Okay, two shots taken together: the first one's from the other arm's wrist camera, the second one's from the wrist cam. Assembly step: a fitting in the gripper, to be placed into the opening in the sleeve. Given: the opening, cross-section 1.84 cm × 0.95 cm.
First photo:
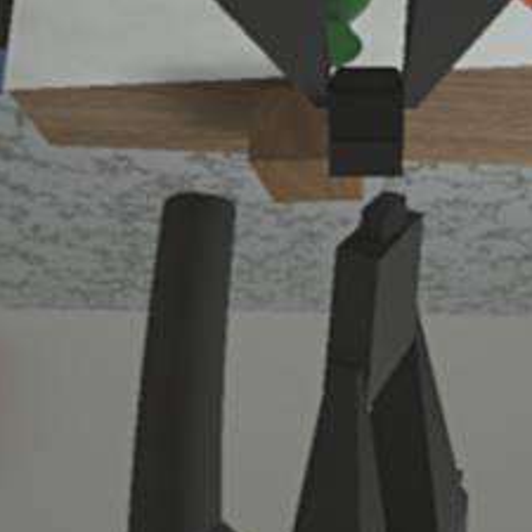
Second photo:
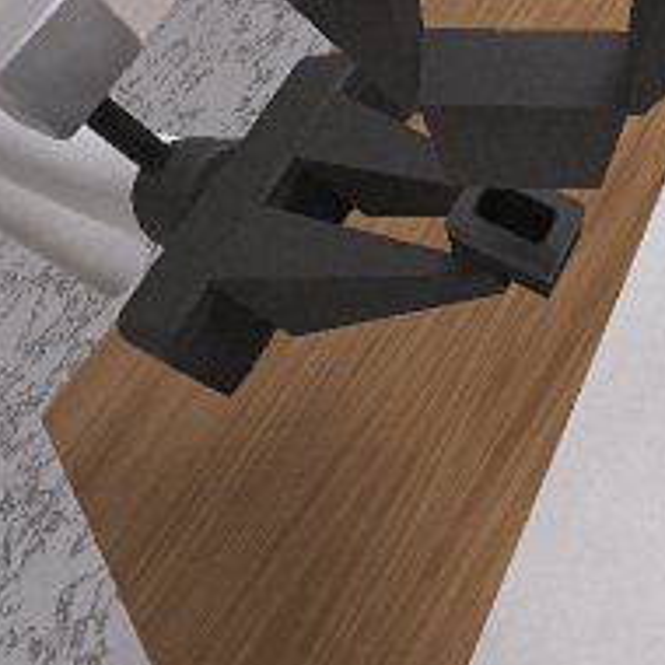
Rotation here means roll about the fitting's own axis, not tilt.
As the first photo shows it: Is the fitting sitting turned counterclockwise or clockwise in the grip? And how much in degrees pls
0.0°

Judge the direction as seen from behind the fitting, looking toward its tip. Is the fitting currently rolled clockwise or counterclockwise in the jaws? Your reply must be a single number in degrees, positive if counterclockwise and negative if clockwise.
0.0

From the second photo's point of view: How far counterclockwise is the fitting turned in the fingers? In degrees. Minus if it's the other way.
0.0
